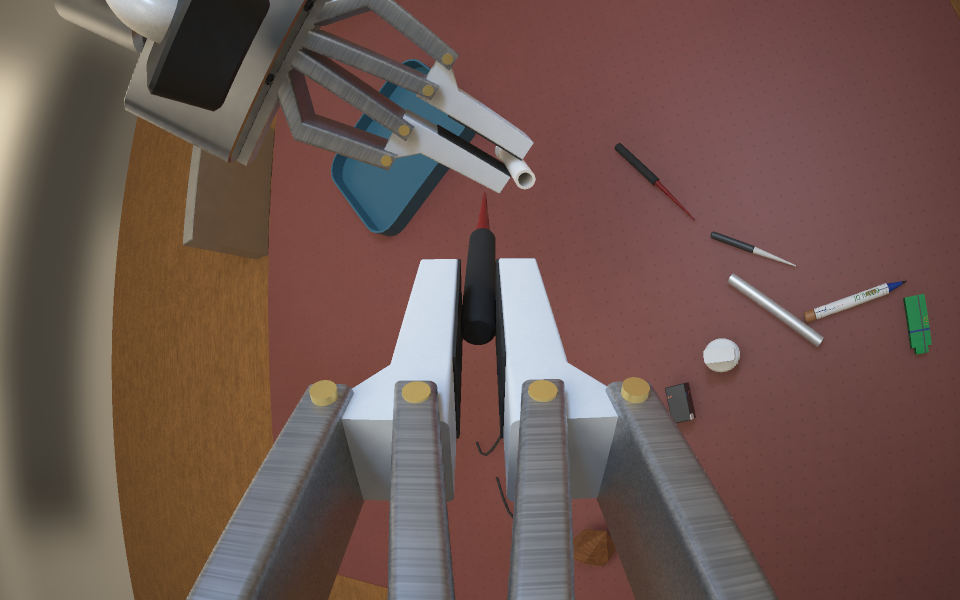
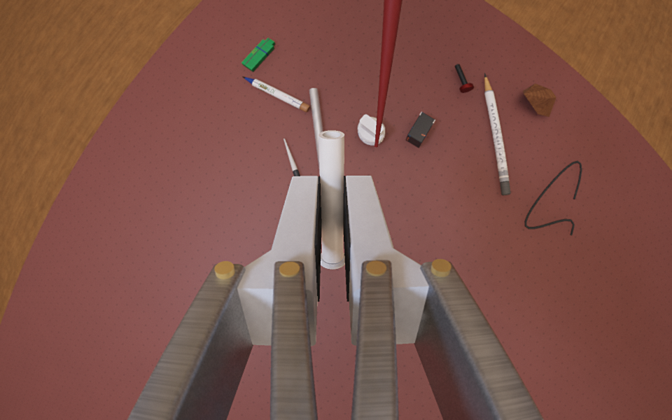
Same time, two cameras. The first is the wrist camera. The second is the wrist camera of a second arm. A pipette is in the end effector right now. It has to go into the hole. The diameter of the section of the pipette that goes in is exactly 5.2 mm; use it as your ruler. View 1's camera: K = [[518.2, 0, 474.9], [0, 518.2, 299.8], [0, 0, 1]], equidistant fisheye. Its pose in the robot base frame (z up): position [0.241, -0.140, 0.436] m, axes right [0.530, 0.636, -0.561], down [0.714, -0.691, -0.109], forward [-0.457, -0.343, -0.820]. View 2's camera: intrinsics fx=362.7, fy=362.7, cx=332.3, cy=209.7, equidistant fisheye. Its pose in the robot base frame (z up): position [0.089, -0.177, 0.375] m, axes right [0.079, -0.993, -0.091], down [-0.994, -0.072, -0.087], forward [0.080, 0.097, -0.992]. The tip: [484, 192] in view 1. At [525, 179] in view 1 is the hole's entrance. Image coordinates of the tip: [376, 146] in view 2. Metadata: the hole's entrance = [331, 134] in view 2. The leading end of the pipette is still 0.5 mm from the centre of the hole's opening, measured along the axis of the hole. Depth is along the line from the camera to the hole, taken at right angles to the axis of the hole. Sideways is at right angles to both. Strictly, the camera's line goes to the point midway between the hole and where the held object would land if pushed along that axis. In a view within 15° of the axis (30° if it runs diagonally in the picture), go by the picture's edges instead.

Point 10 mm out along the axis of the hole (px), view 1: [530, 186]
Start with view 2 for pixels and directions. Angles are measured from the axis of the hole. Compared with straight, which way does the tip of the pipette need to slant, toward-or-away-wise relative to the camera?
Toward the camera
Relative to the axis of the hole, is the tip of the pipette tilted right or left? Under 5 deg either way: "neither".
neither
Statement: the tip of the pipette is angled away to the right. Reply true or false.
false
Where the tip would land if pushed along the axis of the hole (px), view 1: [484, 192]
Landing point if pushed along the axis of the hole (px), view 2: [376, 147]
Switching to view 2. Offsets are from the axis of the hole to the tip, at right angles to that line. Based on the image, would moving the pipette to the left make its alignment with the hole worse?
No
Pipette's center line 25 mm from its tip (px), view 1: [483, 213]
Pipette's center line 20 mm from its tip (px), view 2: [384, 82]
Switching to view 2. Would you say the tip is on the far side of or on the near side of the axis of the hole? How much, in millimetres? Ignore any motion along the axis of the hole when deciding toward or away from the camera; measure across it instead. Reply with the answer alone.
10.3 mm to the near side
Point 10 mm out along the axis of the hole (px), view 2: [331, 105]
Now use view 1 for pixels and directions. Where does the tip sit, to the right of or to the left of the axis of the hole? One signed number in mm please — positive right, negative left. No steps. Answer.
-17.1
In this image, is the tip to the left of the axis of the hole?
Yes
